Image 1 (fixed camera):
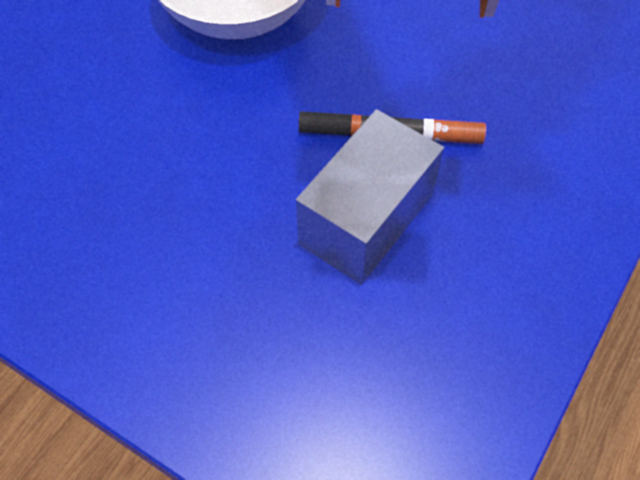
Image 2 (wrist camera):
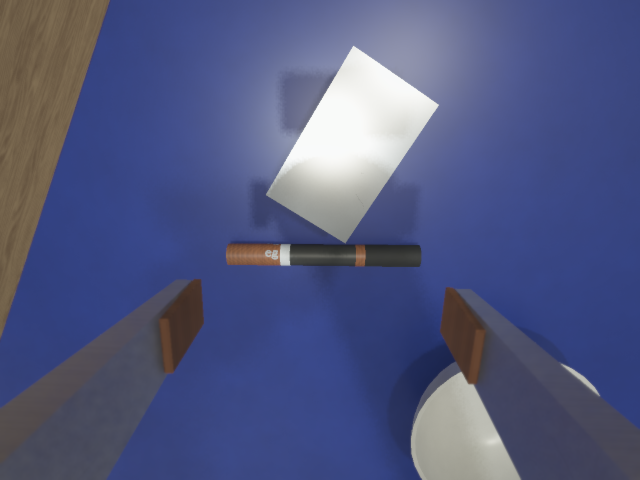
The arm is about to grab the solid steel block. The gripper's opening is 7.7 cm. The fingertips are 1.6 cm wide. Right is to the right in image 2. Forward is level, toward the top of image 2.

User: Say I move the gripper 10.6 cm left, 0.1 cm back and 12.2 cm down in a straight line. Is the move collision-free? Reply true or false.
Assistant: true
